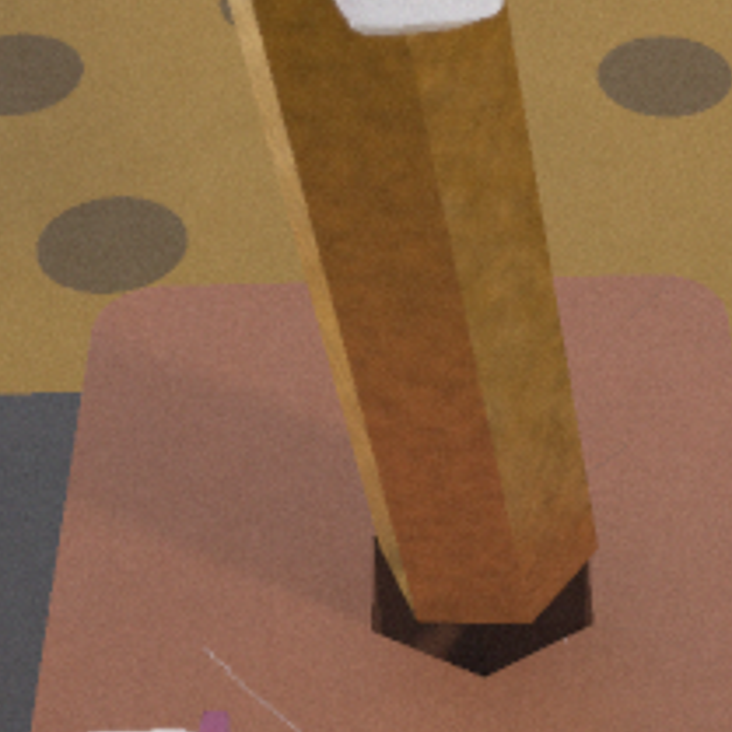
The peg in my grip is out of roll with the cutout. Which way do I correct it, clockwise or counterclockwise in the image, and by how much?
Clockwise, by 20°.

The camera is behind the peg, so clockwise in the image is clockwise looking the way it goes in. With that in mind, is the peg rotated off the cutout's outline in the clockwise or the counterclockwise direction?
It's rotated off in the counterclockwise direction.

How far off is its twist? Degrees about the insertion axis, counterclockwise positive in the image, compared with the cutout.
+20

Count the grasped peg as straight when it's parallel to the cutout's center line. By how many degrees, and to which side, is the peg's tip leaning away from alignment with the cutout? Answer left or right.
7 degrees, right

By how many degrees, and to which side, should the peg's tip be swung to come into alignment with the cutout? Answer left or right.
7 degrees, left

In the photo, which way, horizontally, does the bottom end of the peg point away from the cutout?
Right
